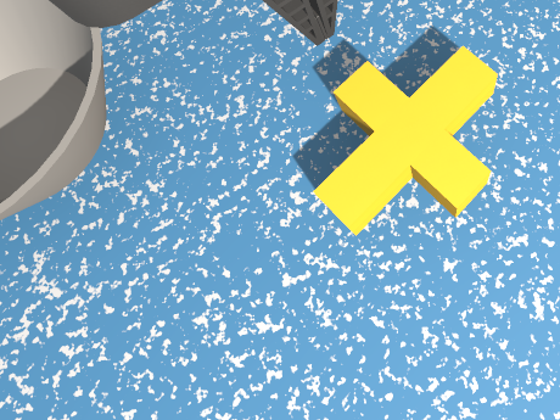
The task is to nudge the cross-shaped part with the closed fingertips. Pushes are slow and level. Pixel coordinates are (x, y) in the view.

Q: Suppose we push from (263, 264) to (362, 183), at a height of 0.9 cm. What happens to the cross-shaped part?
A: It slides along with almost no turn.
